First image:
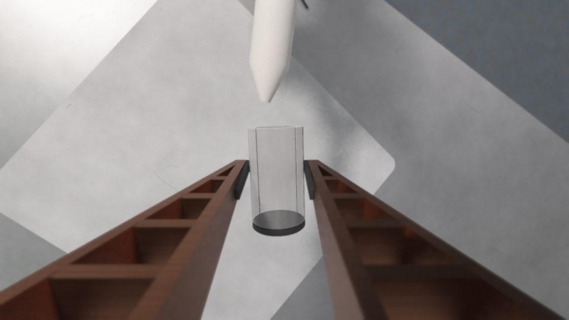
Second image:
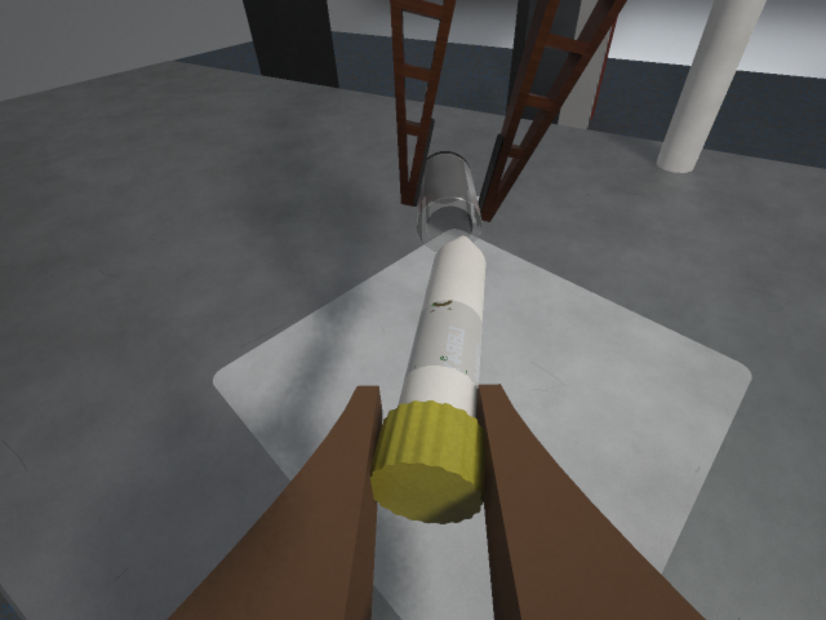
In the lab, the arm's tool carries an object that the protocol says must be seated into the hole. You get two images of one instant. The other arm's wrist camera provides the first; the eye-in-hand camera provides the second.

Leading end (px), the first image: [265, 102]
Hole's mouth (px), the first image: [275, 126]
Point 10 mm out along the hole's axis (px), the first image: [274, 103]
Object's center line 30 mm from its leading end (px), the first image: [273, 27]
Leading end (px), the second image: [463, 241]
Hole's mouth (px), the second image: [449, 227]
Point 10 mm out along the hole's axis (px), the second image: [451, 241]
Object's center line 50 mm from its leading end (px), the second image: [448, 337]
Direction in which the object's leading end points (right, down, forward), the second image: [0.15, -0.60, 0.78]
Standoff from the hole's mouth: 10.6 mm
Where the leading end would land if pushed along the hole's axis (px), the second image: [460, 225]
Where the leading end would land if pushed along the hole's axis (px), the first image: [266, 127]
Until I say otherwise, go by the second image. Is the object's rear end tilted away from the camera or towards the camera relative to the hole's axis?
Towards
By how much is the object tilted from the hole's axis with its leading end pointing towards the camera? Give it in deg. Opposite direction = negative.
-4
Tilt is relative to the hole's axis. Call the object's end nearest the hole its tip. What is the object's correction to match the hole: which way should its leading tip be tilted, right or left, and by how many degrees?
Left, 8 degrees
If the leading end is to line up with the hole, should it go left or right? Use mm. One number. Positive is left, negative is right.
4.2
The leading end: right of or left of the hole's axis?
Right
